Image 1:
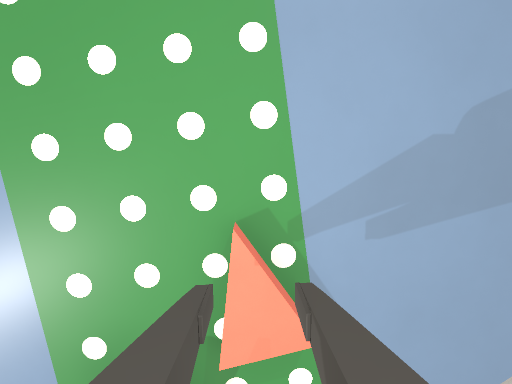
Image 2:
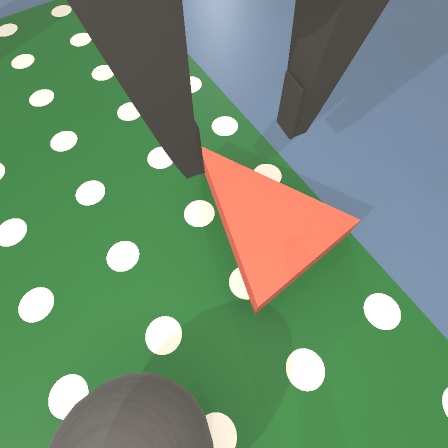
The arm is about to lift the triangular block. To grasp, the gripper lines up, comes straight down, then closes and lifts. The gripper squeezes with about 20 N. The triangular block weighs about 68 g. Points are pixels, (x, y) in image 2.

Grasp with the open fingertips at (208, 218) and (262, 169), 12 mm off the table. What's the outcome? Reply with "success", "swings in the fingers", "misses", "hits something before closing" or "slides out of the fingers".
success
